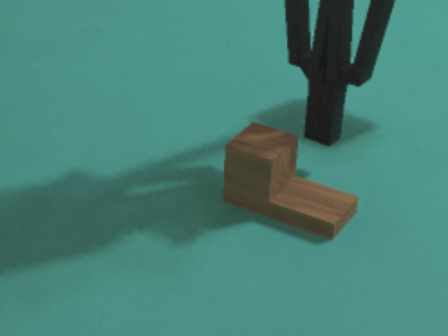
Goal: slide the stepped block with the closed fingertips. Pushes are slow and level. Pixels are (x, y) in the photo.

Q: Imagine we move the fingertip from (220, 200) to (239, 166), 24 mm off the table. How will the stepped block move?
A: It slides, and turns clockwise by about 20° (seen from above).
